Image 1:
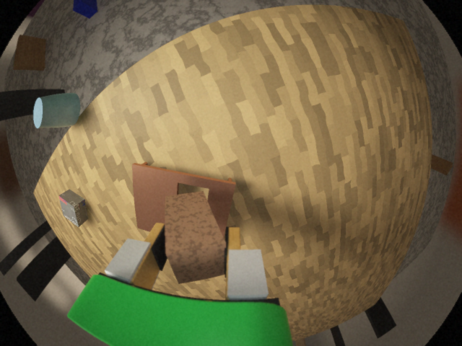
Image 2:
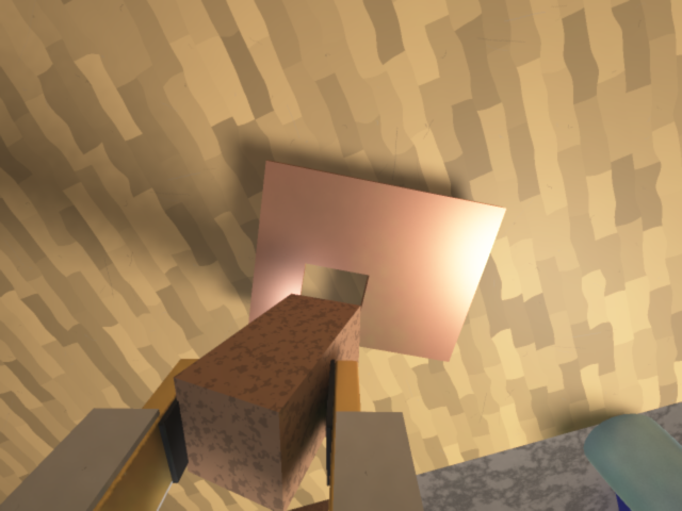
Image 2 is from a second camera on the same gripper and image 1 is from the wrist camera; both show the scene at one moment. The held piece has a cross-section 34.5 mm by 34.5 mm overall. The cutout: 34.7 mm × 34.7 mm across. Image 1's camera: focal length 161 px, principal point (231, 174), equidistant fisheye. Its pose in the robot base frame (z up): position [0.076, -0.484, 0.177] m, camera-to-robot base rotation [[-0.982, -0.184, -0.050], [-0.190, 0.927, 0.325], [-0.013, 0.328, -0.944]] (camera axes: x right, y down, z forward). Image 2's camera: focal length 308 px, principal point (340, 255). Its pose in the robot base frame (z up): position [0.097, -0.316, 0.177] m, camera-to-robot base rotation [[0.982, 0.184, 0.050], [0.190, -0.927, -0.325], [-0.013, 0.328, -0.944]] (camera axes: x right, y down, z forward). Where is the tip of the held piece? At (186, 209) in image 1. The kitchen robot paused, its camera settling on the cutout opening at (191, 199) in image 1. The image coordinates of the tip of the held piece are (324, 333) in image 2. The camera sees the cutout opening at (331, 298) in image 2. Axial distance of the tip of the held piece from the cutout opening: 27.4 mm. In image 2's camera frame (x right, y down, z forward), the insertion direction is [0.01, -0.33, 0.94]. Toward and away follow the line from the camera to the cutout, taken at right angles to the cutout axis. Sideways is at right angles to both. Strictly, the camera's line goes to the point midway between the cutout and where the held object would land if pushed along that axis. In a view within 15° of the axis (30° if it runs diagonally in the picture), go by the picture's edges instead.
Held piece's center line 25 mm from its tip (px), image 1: (190, 226)
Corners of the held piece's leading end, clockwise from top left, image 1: (165, 196), (203, 191), (205, 220), (172, 226)
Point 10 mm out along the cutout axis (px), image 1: (189, 204)
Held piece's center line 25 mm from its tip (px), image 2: (298, 362)
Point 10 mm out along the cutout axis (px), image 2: (330, 306)
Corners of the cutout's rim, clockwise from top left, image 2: (305, 263), (369, 275), (356, 330), (296, 319)
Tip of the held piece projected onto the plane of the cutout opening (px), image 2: (327, 305)
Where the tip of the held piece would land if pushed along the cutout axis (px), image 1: (193, 196)
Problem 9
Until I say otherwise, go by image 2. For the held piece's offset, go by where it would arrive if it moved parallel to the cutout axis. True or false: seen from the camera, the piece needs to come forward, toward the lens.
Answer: True
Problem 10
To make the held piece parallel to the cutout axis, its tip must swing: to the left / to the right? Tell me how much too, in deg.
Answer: 21° left
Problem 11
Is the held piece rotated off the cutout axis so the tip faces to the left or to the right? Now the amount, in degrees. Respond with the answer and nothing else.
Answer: 21° right
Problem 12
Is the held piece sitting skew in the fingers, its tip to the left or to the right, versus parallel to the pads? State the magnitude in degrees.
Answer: 20° right
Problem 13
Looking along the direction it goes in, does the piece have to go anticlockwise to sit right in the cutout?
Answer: No
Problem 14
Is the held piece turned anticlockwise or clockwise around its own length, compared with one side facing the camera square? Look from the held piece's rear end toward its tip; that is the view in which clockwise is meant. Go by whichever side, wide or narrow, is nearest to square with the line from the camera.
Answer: Anticlockwise
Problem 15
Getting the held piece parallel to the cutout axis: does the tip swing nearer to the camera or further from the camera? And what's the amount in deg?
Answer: 1° nearer
